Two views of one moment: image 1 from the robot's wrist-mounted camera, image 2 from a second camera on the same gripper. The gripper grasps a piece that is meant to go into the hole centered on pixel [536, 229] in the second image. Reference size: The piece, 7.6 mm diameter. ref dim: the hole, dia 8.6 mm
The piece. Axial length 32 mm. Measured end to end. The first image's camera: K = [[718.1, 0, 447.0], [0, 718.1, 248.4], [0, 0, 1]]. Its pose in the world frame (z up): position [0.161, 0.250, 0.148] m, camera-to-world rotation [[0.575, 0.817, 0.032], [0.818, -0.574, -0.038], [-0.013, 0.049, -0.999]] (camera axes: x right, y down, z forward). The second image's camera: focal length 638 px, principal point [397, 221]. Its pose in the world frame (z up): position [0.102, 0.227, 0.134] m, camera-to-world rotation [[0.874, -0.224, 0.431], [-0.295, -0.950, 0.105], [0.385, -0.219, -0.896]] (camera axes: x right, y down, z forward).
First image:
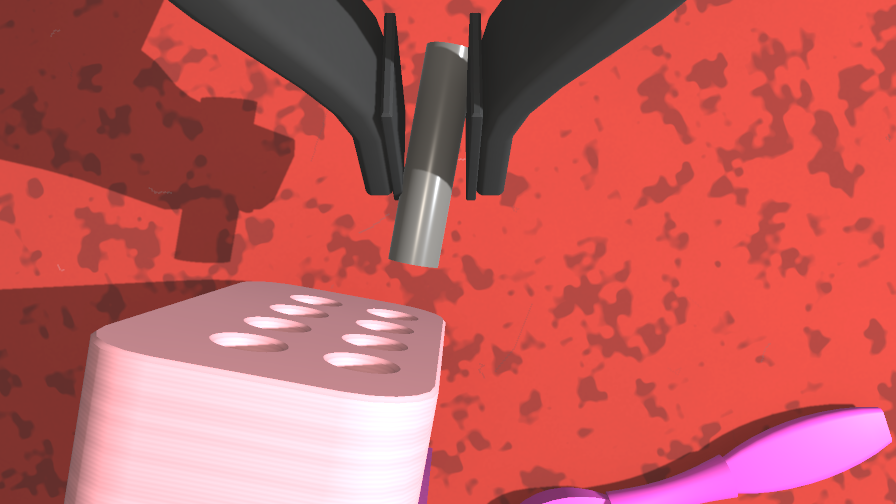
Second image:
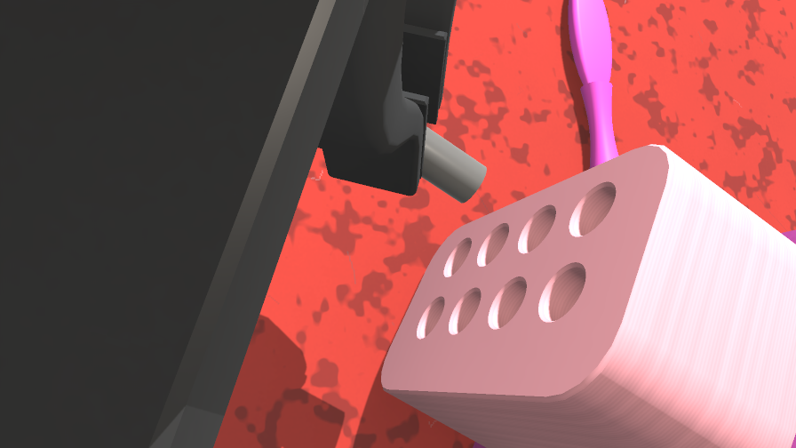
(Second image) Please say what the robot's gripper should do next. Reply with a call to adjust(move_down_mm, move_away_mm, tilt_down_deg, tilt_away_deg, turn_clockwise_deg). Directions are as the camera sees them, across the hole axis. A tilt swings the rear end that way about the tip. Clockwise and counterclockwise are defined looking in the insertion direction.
adjust(0.3, -5.8, 0, 0, 0)
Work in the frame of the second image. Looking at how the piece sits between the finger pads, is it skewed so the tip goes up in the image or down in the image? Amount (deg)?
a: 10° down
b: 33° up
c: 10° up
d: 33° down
a
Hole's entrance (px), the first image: [375, 342]
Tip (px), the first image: [413, 262]
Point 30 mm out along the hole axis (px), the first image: [412, 134]
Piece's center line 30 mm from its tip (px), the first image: [449, 62]
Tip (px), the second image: [473, 184]
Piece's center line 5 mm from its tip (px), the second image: [449, 169]
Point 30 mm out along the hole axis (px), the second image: [389, 130]
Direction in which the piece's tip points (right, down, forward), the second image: [0.82, 0.52, 0.22]
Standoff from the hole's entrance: 11.8 mm
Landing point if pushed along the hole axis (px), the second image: [526, 220]
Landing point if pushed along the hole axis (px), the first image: [399, 340]
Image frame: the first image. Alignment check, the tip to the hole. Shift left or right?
Left
